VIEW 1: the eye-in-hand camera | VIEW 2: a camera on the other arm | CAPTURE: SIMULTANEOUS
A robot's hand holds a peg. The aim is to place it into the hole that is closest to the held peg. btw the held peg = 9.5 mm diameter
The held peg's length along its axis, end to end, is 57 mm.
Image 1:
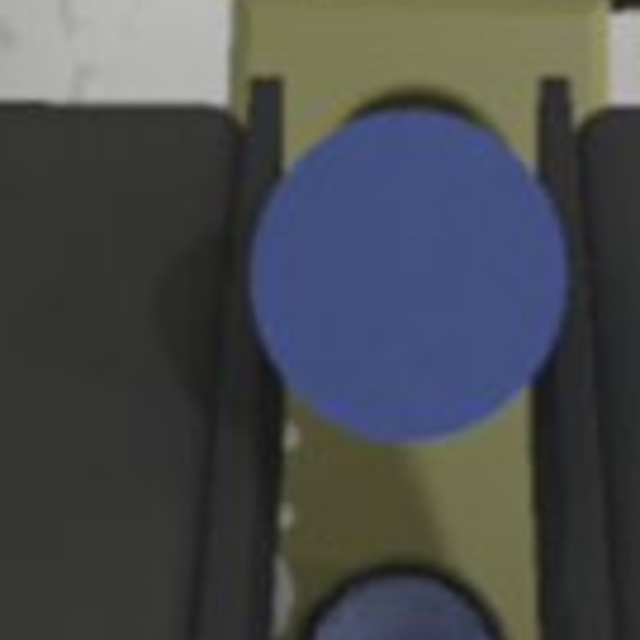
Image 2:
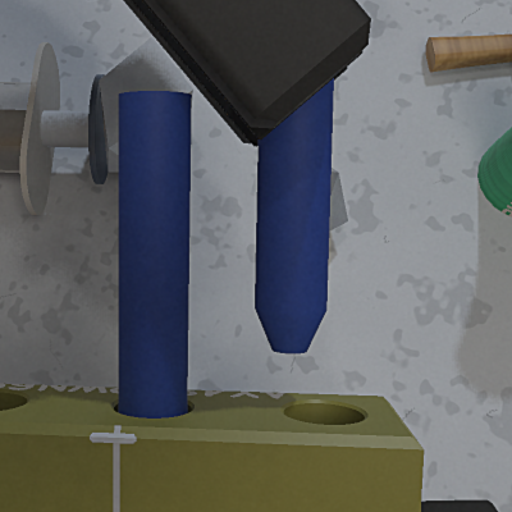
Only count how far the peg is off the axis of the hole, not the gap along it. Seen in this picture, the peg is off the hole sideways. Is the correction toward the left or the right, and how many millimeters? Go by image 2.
Toward the right, 4.7 mm
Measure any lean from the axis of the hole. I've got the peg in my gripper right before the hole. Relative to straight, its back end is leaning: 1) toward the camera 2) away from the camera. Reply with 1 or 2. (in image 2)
2
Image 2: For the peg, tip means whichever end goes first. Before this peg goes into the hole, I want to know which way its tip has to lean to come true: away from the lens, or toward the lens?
Away from the lens
